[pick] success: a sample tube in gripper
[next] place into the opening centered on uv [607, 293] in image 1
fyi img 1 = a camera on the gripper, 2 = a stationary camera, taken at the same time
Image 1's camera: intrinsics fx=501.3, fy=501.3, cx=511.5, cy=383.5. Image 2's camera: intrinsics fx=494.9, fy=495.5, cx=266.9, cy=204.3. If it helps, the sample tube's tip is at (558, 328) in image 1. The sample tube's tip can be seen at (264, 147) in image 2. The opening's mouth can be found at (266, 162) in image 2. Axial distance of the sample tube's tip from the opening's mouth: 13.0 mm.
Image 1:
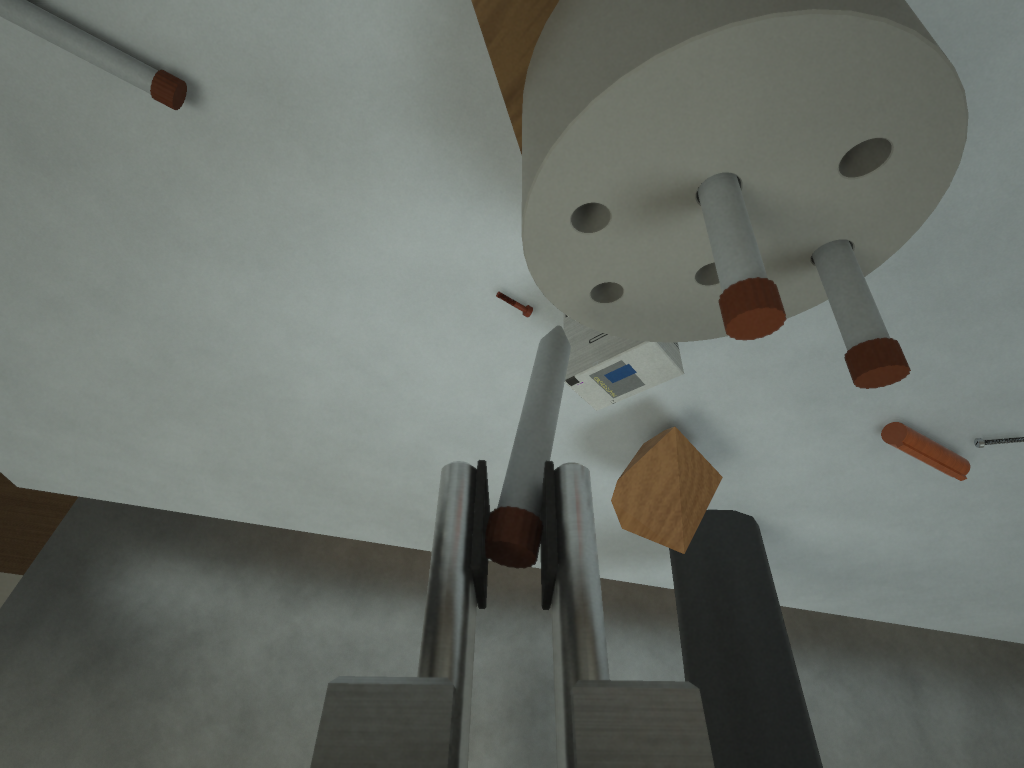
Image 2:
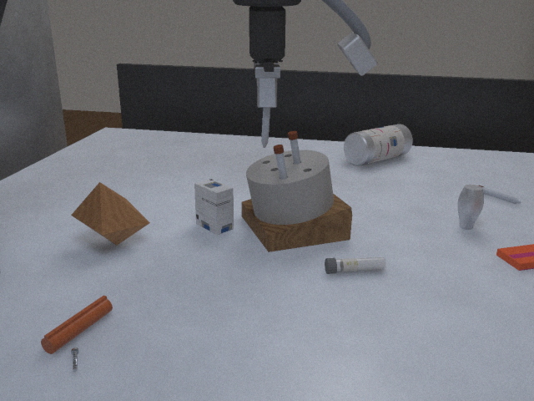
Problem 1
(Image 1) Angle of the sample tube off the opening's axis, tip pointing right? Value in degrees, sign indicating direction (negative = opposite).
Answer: 8

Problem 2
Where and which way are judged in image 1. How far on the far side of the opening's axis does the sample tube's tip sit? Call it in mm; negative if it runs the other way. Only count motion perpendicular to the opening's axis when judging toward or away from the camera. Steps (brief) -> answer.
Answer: Image 1: tip at (558, 328), opening at (607, 293)
Image 2: tip at (264, 147), opening at (266, 162)
Let g be the gap along the axis, d the offset away from image 1's camera, and s the offset to the right in image 1
s ≈ -13.9 mm
In image 1 it looks 7.6 mm out along the axis: 0.78 g + 0.62 d + 0.04 s = 7.6
In image 2 it looks 1.2 mm across the axis (right is positive): -0.99 d + 0.14 s = 1.2
Solving: g = 13.0 mm, d = -3.2 mm
Answer: -3.2

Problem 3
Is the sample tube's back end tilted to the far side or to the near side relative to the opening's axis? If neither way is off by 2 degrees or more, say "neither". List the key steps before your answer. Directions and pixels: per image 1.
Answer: If it were straight, the sample tube would be seen about 55° from end-on
It's seen about 40° from end-on
Its back end leans 55 - 40 = 15° to the near side, so its tip points to the far side
Answer: Near side
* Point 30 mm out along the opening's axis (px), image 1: (616, 385)
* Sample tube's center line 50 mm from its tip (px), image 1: (524, 483)
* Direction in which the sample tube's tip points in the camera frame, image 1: [0.20, -0.71, 0.67]
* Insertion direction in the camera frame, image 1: [0.01, -0.87, 0.49]
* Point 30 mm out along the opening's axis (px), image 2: (261, 138)
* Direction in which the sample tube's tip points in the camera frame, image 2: [-0.06, 0.96, 0.25]
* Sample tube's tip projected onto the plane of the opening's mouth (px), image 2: (266, 157)
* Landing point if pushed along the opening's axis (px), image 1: (557, 291)

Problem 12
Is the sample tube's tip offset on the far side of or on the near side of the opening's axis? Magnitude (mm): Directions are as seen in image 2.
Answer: Far side, 14.2 mm
